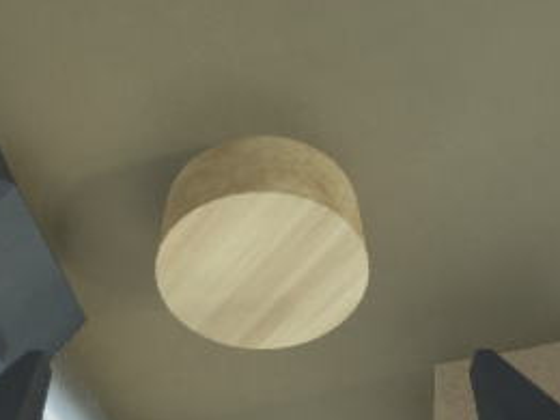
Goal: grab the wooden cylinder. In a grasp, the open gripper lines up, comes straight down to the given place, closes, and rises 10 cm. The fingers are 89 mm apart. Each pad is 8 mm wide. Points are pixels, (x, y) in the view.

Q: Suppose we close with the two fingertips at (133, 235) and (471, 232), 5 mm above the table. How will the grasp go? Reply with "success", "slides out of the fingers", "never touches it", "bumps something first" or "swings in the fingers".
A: success
